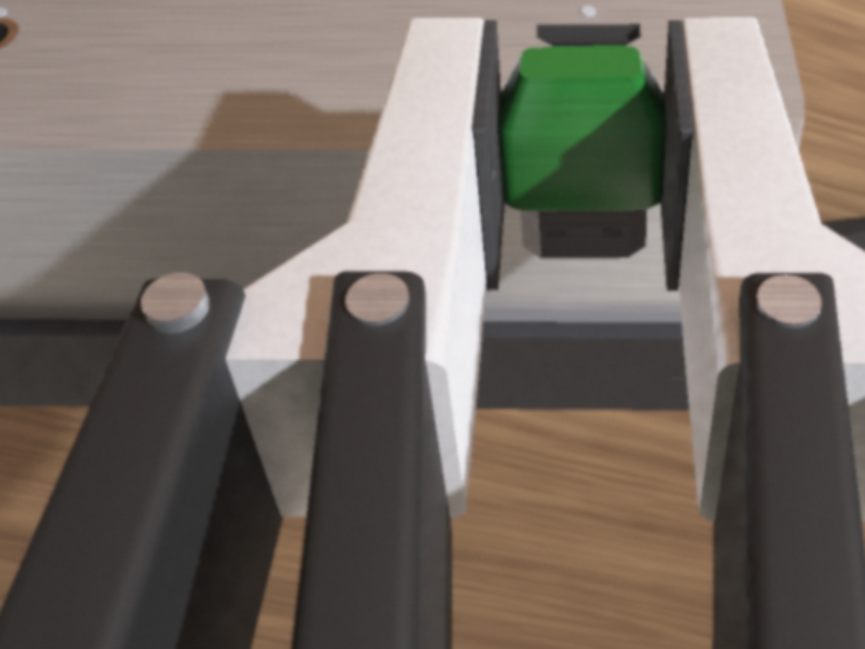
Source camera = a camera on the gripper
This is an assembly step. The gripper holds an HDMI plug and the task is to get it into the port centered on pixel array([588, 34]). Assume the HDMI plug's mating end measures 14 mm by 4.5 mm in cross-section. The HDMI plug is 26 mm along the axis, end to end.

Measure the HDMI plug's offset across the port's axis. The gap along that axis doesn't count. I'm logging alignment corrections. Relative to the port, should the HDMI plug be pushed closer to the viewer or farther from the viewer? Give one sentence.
It should be pushed farther from the viewer.
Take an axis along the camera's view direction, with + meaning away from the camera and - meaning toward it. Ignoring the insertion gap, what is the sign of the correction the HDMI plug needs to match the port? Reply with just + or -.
+
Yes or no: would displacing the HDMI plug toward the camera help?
No
